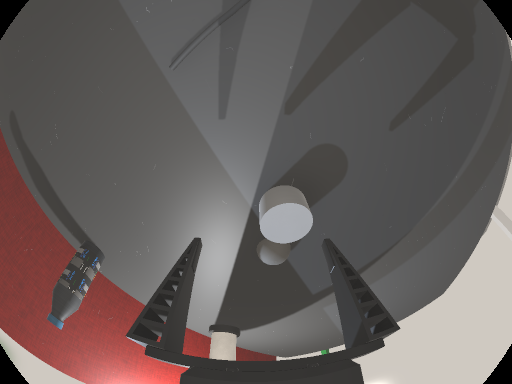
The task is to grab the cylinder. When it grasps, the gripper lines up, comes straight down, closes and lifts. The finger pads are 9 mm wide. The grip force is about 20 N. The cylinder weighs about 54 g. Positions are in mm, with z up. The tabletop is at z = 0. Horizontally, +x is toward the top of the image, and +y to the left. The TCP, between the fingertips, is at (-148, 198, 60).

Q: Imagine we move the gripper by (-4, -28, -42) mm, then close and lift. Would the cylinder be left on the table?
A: No.

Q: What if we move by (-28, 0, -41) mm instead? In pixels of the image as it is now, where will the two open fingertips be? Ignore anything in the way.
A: (214, 231) and (306, 232)

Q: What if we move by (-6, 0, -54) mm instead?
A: (214, 207) and (307, 209)

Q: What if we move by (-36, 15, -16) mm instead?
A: (197, 253) and (295, 256)
